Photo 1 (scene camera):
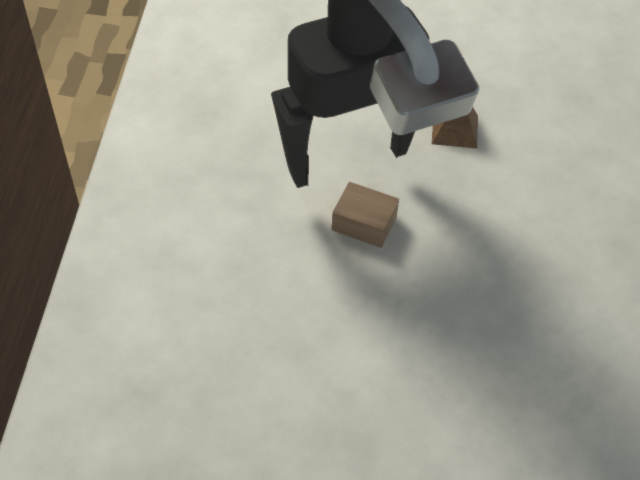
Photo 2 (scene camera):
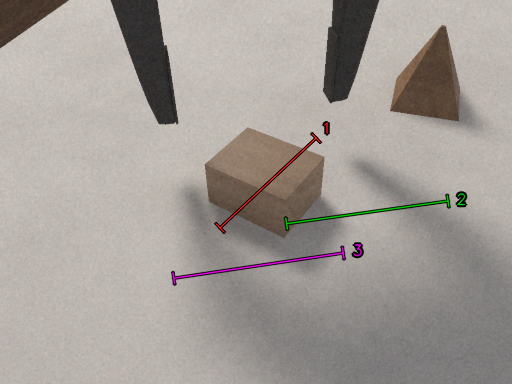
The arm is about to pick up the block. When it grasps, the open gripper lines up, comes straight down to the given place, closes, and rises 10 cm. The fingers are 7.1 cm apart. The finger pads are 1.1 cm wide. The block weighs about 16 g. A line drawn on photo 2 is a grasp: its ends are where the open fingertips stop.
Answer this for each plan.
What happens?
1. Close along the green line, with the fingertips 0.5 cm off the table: A finger hits the block on the way in.
